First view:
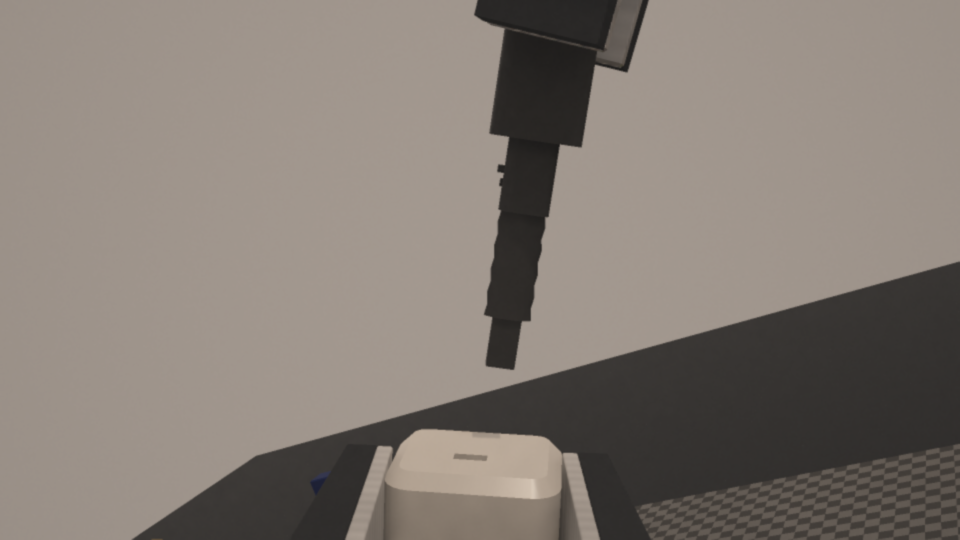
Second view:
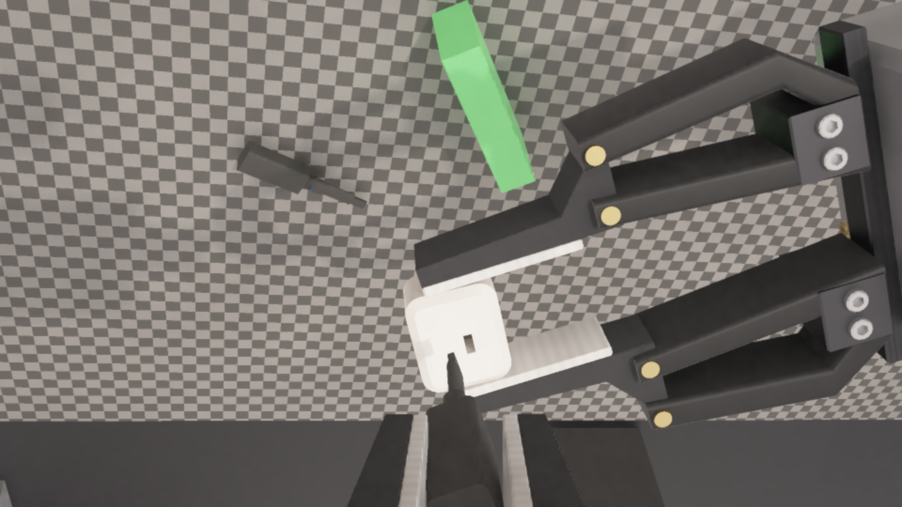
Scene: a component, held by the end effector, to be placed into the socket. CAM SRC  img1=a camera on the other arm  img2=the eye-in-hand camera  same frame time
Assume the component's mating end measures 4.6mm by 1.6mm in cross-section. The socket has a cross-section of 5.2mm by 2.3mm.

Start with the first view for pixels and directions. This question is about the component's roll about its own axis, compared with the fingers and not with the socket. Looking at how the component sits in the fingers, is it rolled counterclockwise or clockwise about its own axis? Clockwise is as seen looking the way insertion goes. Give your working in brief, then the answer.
Across its leading end, its midline runs from [485, 365] to [513, 368]
Square in the fingers, that would run from [485, 364] to [513, 370]
So it's rolled about 19° counterclockwise
So: Counterclockwise
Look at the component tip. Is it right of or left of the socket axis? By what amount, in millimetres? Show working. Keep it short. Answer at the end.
Leading end at [499, 367], socket at [470, 457]
Gap along the axis ≈ 13.5 mm
Pushed straight in, it lands at [496, 448]
Its miss has a component of 25.7 px right
Scale that way ≈ 6.36 px/mm
Offset = 25.7 / 6.36 = 4.0 mm
So: 4.0 mm right
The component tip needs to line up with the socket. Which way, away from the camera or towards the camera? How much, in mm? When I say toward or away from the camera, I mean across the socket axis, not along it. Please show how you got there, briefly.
The first view: leading end at [499, 367], socket at [470, 457]
The second view: leading end at [453, 360], socket at [469, 344]
Let g be the gap along the axis, d the offset away from the first view's camera, and s the offset to the right in the first view
s ≈ 4.0 mm
In the first view it looks 14.0 mm out along the axis: 0.93 g + 0.36 d - 0.01 s = 14.0
In the second view it looks -4.3 mm across the axis (right is positive): -1.0 d - 0.08 s = -4.3
Solving: g = 13.6 mm, d = 4.0 mm
So: 4.0 mm towards
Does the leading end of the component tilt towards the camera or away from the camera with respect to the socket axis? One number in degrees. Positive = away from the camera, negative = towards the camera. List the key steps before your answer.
Leading end at [499, 367]
30 mm back along its center line: [528, 177]
If it were straight, that would be at [507, 175]
The difference has a component of 0.4 px away from the camera
At about 0.56 px/mm, that's 0.4 / 0.56 = 0.7 mm
Its rear end leans asin(0.7 / 30) = 1° that way, so its leading end points towards the camera
So: -1
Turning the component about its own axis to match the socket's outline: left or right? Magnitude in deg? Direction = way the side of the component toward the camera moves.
7 deg left
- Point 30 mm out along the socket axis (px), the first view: [476, 267]
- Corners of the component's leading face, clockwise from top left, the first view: [485, 363], [513, 367], [514, 370], [485, 366]
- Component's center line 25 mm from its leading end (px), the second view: [458, 408]
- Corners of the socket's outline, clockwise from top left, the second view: [462, 335], [471, 333], [476, 352], [467, 354]
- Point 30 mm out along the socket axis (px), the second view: [484, 407]
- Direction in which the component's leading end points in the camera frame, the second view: [-0.04, -0.26, 0.97]
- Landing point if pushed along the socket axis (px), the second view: [448, 334]
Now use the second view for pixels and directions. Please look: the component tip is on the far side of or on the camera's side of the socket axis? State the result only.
Camera's side
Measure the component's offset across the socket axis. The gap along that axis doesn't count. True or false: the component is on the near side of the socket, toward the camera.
True
